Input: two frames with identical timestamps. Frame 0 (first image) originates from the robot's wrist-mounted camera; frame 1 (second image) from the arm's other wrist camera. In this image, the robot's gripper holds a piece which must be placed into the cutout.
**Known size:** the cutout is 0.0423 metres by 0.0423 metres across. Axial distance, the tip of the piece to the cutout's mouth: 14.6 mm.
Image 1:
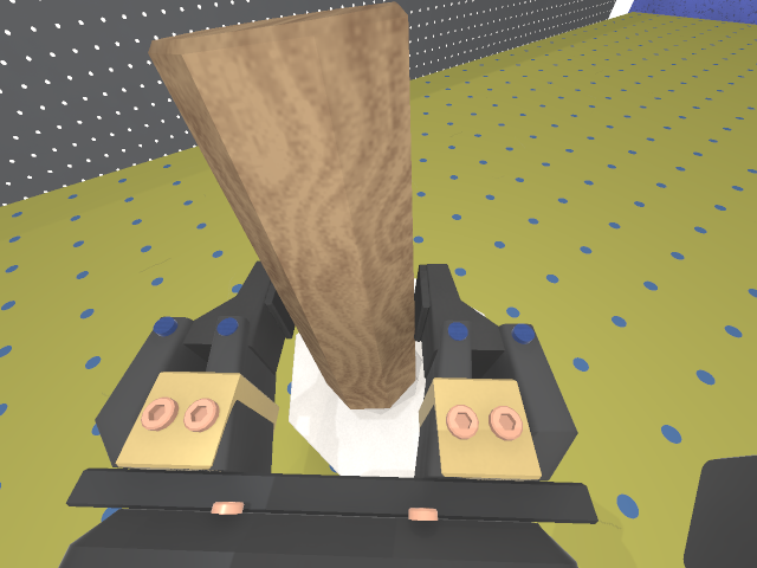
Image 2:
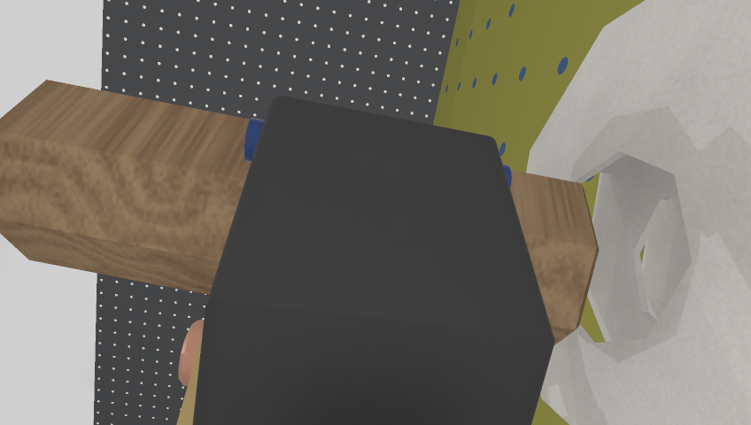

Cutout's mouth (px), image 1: (375, 365)
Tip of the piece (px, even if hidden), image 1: (371, 366)
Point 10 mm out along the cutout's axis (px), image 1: (375, 356)
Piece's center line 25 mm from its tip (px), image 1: (363, 333)
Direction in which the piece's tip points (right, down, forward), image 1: [0.10, 0.69, 0.71]
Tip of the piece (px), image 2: (548, 264)
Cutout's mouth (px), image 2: (603, 247)
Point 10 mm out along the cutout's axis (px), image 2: (563, 240)
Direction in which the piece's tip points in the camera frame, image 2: [0.98, 0.19, 0.00]
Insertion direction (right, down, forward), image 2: [0.98, 0.16, 0.12]
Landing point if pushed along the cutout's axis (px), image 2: (608, 274)
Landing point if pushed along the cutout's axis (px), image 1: (373, 378)
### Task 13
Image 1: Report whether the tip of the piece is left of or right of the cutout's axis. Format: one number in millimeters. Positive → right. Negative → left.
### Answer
-2.0
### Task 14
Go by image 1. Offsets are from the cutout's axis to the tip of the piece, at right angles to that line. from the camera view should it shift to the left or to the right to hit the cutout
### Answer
to the right
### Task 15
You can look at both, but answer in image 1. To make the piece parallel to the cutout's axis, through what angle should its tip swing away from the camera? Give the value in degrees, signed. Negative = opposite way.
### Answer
6
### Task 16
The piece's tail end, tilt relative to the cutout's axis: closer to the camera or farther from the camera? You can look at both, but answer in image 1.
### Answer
Farther
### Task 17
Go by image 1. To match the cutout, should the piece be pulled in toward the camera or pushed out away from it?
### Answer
Pushed out
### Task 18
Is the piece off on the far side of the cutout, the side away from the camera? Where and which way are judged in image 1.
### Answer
No
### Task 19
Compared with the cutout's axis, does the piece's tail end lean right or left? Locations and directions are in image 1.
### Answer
Left
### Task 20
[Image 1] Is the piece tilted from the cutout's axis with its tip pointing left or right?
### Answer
Right
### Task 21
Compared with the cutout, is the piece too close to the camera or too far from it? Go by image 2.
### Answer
Too close
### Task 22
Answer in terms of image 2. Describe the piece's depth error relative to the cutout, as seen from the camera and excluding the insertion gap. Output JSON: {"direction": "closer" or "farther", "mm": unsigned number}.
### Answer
{"direction": "closer", "mm": 2.9}
